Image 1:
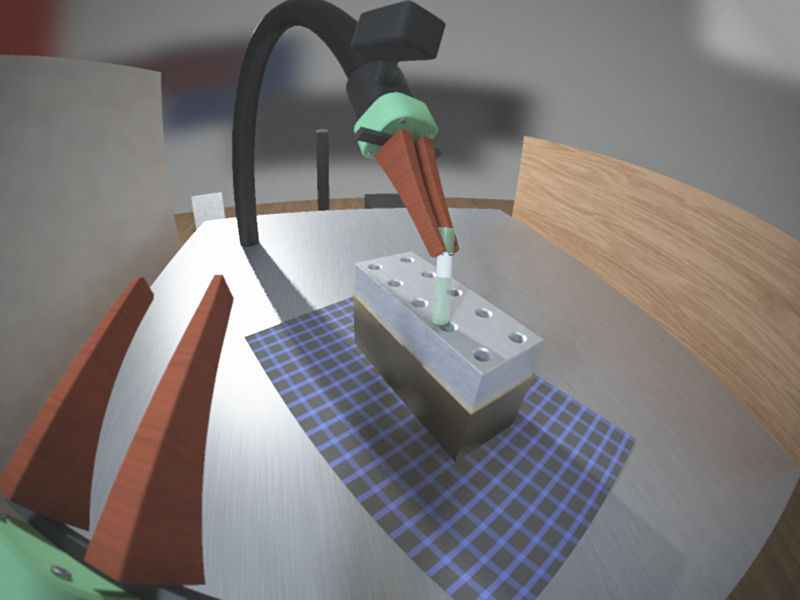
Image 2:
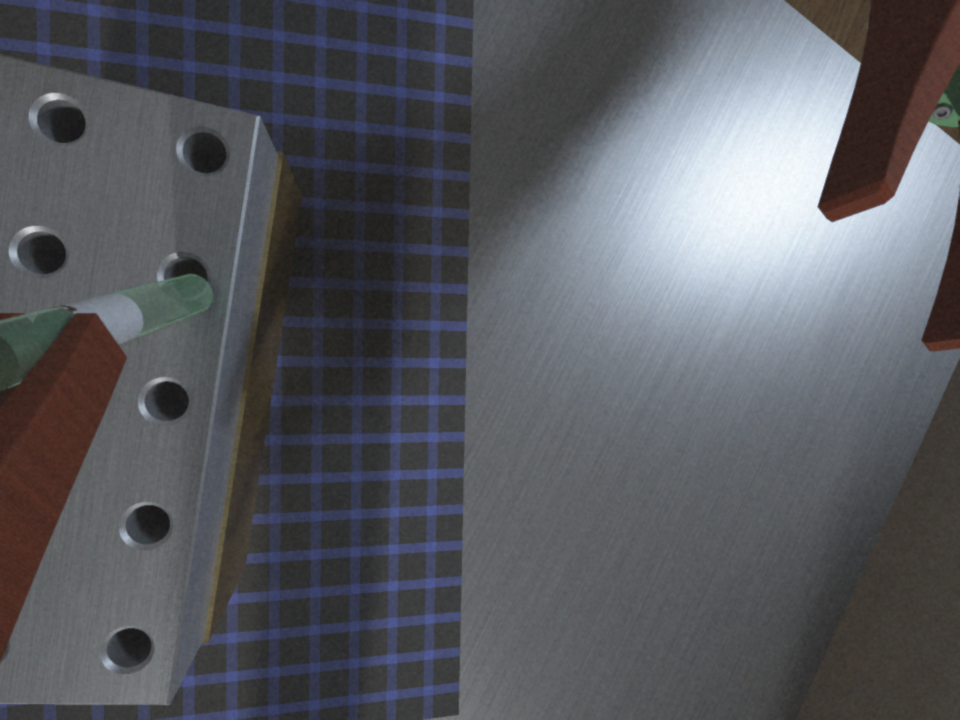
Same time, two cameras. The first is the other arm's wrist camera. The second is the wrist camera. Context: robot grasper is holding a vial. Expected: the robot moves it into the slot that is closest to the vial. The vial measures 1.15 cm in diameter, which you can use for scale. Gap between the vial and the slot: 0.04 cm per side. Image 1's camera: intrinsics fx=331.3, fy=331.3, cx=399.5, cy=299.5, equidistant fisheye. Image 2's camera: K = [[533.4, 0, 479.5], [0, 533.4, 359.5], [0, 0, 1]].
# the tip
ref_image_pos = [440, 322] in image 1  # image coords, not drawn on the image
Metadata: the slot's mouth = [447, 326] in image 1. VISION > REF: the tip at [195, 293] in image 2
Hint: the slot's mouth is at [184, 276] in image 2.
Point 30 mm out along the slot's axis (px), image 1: [453, 291]
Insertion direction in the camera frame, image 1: [-0.05, 0.85, 0.52]
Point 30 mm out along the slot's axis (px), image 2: [145, 263]
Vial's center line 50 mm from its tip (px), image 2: [73, 332]
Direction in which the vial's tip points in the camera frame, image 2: [0.00, -0.28, 0.96]
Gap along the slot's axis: 2 mm
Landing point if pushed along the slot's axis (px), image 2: [197, 293]
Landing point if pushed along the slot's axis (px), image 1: [440, 324]
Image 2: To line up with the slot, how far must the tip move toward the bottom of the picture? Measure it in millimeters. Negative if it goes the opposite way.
-4
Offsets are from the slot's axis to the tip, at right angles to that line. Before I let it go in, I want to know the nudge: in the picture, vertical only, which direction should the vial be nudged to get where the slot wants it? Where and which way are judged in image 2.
Up
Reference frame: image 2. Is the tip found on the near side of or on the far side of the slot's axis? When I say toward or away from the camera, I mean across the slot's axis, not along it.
Near side
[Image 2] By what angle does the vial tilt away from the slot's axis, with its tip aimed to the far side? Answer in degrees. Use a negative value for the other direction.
-8
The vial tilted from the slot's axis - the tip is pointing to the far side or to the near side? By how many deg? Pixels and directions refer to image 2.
Near side, 8 degrees
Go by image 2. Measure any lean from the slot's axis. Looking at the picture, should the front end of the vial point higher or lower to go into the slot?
lower
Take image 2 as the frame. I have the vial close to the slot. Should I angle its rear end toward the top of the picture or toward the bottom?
Top
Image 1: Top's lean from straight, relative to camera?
18° away from the camera.
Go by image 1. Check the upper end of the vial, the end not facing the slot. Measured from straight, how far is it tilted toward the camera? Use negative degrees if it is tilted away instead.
-18°
